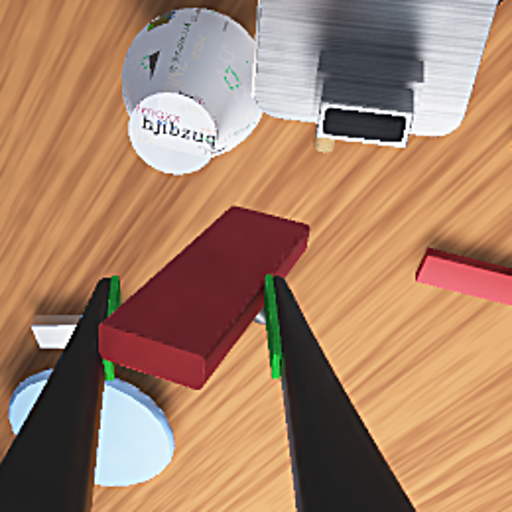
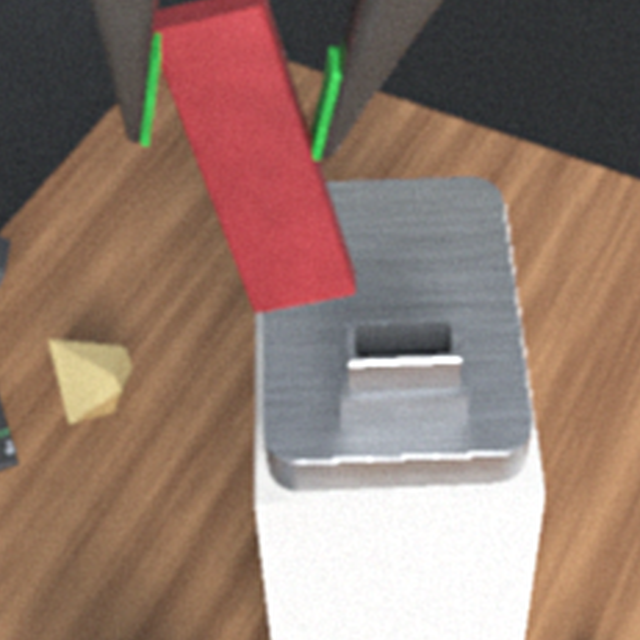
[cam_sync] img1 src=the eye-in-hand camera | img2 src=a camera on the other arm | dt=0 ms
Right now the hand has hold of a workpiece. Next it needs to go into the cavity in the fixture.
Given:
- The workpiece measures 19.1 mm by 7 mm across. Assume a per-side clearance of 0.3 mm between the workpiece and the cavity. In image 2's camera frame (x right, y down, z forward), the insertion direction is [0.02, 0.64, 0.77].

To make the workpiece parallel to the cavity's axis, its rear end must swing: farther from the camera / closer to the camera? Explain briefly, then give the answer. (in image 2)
Tip at [305, 292]
50 mm back along its center line: [223, 61]
If it were straight, that would be at [292, 109]
The difference has a component of 63.3 px farther from the camera
At about 4.63 px/mm, that's 63.3 / 4.63 = 13.7 mm
Its rear end leans asin(13.7 / 50) = 16° that way, so its tip points closer to the camera
Answer: closer
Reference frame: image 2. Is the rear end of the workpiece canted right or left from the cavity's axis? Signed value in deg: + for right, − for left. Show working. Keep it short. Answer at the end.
Tip at [305, 292]
50 mm back along its center line: [223, 61]
If it were straight, that would be at [292, 109]
The difference has a component of 72.5 px left
At about 6.3 px/mm, that's 72.5 / 6.3 = 11.5 mm
Its rear end leans asin(11.5 / 50) = 13° that way, so its tip points right
Answer: -13
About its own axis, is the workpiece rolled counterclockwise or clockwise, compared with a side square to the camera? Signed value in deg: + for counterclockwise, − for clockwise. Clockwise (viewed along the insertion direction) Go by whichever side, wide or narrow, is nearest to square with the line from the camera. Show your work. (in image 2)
Across its tip, its midline runs from [254, 303] to [356, 282]
Square to the camera, that would run from [255, 310] to [355, 275]
So it's rolled about 13° clockwise
Answer: -13
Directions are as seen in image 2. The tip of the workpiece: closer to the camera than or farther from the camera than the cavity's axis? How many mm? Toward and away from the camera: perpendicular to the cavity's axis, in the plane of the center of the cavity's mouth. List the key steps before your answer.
Image 2: tip at [305, 292], cavity at [403, 340]
Image 1: tip at [268, 228], cavity at [363, 125]
Let g be the gap along the axis, d the offset away from image 2's camera, and s the offset to the right in image 2
s ≈ -18.5 mm
In image 2 it looks 8.0 mm out along the axis: 0.54 g + 0.84 d + 0.05 s = 8.0
In image 1 it looks 23.3 mm out along the axis: 0.52 g - 0.84 d + 0.11 s = 23.3
Solving: g = 32.3 mm, d = -10.2 mm
Answer: 10.2 mm closer
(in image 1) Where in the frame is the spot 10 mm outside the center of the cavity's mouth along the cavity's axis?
[362, 148]
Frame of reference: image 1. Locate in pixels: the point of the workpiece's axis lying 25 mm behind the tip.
[228, 271]
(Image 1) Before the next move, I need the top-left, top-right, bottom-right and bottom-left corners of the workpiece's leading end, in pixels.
[230, 204], [311, 224], [305, 253], [227, 232]
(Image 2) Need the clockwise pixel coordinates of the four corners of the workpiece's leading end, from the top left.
[255, 290], [356, 270], [356, 294], [253, 315]
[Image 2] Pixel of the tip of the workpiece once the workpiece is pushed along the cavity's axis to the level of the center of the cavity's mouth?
[311, 385]
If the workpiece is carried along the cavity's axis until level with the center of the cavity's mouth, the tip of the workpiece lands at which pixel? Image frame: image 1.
[284, 149]
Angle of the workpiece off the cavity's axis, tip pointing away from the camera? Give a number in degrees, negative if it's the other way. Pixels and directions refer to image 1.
+17
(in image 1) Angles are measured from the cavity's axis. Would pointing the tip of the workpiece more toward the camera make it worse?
No
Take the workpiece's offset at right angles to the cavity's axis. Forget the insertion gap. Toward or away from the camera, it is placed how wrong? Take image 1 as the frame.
Too far away from the camera
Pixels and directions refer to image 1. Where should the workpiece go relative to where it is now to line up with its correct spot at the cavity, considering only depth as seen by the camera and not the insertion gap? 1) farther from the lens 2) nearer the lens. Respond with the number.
2
